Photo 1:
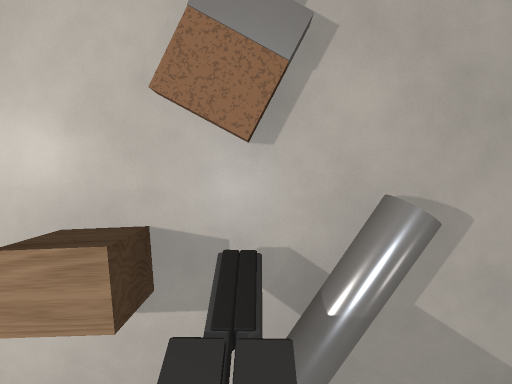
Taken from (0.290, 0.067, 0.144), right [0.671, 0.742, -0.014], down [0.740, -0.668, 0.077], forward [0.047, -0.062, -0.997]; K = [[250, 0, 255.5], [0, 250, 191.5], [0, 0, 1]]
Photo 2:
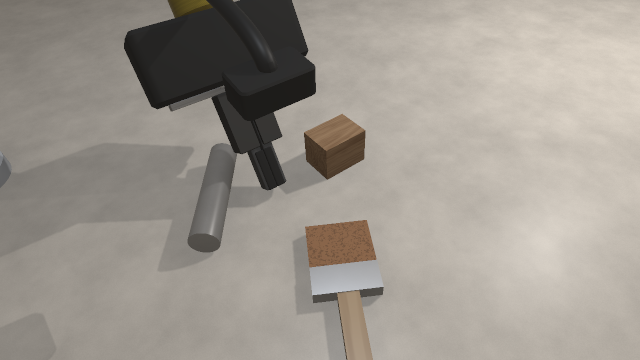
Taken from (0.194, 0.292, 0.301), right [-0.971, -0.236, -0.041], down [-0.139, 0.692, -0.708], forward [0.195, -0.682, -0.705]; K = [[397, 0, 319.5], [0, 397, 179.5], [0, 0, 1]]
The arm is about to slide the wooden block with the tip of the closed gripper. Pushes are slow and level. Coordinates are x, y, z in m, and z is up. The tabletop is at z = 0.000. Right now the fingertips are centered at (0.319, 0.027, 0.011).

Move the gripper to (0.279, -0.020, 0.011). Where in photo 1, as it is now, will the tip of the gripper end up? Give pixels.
(129, 265)

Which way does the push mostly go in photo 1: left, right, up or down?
left

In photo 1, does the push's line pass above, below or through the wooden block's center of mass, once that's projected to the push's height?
Through it

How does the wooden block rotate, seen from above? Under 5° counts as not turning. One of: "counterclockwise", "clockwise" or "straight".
straight

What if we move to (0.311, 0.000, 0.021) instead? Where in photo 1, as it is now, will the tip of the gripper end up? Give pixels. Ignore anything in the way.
(188, 292)

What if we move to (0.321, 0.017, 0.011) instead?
(229, 277)
